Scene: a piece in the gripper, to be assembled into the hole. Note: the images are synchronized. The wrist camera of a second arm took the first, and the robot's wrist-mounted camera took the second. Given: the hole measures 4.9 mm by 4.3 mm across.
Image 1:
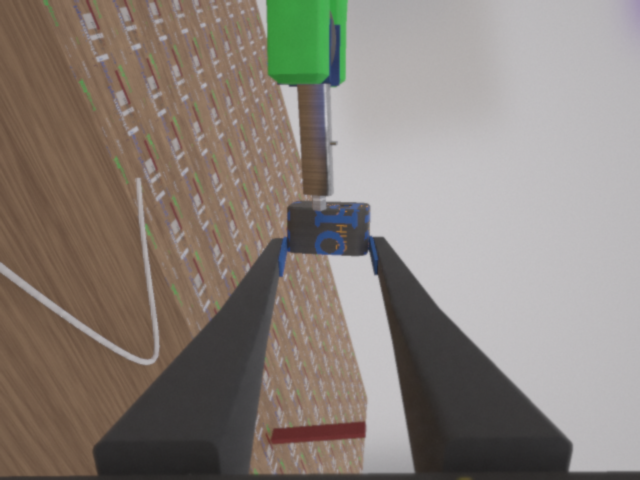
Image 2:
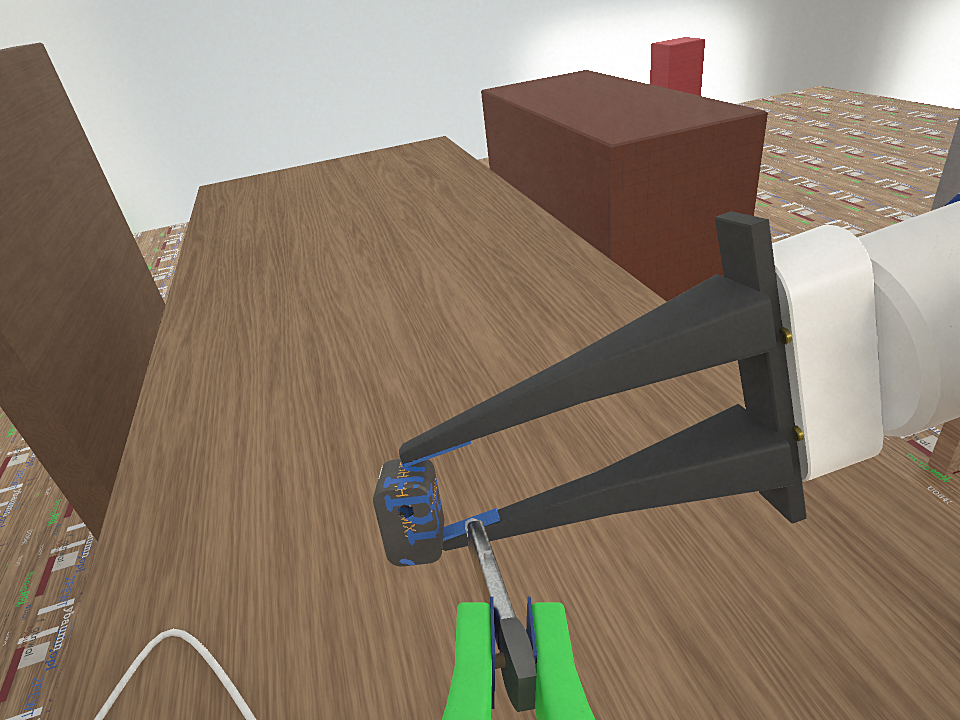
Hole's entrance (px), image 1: [345, 205]
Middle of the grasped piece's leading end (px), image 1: [319, 208]
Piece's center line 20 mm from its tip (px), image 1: [316, 145]
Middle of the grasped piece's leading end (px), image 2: [472, 524]
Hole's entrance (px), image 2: [405, 511]
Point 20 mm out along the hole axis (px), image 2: [397, 558]
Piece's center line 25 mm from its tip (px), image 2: [491, 583]
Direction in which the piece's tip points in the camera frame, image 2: [-0.20, -0.35, 0.92]
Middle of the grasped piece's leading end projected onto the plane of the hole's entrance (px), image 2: [472, 520]
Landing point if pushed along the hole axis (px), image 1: [319, 213]
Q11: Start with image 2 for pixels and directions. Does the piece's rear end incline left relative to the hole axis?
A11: No
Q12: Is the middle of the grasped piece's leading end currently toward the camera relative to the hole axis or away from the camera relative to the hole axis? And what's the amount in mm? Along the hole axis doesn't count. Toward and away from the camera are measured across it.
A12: 1 mm away
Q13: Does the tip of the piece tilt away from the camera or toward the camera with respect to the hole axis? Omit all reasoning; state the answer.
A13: Away
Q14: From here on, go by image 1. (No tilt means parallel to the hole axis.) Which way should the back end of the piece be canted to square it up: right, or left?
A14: It should be canted right.
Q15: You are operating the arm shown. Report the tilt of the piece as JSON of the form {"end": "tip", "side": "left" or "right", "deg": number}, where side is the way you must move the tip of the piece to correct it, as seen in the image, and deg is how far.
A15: {"end": "tip", "side": "left", "deg": 2}
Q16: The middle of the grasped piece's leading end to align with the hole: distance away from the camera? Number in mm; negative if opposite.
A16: +17
